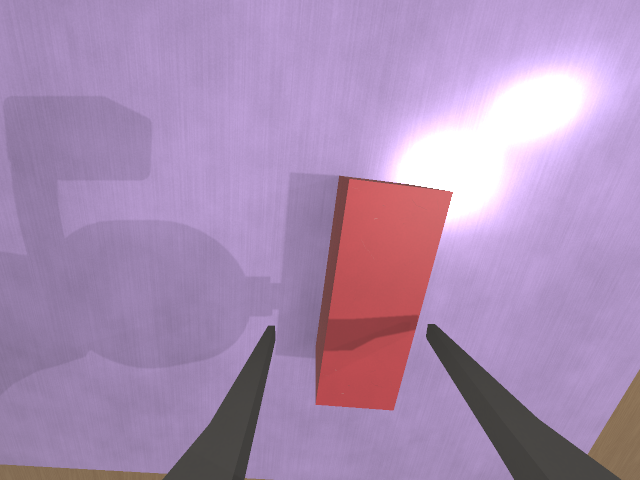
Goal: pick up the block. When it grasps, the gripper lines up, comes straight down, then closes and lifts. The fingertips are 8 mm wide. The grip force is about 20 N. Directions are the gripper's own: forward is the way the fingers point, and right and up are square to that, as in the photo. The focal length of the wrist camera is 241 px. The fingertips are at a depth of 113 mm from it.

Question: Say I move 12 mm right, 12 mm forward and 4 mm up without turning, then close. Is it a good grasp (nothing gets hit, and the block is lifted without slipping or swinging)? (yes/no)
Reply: yes

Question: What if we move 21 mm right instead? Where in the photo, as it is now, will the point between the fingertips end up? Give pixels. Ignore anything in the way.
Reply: (395, 330)

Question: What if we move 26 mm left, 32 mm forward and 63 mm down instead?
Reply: (301, 381)

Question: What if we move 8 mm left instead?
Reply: (334, 331)
